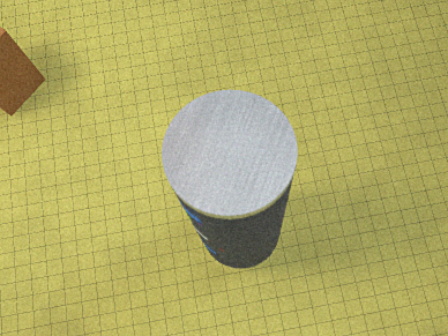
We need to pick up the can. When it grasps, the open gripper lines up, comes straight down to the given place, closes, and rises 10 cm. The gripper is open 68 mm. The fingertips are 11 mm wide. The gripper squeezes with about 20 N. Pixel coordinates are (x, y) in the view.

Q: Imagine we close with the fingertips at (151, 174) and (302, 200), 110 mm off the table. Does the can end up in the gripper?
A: Yes.
